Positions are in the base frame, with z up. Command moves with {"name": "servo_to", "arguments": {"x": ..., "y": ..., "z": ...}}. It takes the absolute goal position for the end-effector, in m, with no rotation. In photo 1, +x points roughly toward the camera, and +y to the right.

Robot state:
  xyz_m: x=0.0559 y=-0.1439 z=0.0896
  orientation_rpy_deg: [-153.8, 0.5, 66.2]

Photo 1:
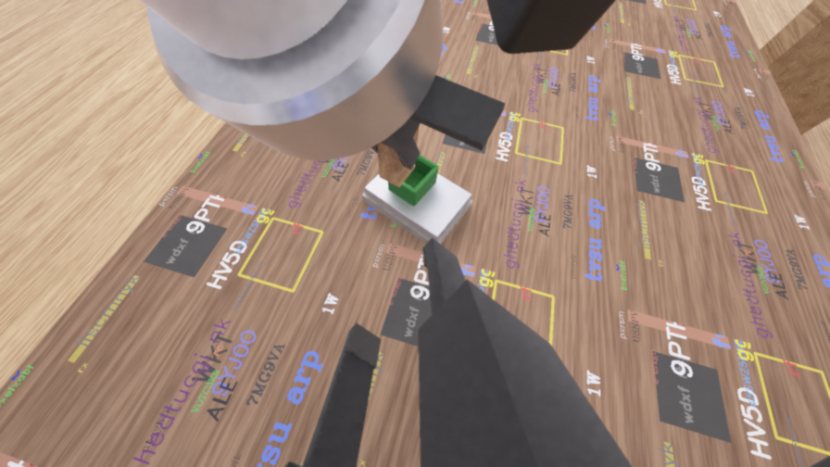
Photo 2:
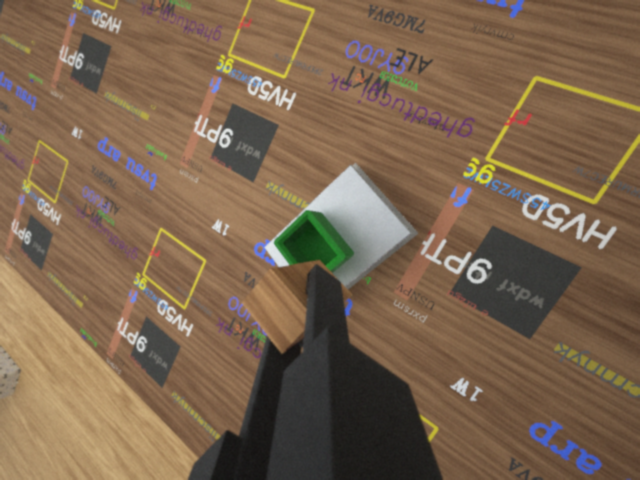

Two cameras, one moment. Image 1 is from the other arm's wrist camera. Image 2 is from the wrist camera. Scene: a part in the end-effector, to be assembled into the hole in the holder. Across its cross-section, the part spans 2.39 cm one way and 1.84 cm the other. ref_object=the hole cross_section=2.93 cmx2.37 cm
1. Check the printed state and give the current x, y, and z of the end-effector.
x=0.0559 y=-0.1439 z=0.0896
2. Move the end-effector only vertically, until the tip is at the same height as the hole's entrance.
{"name": "servo_to", "arguments": {"x": 0.0559, "y": -0.1439, "z": 0.0648}}
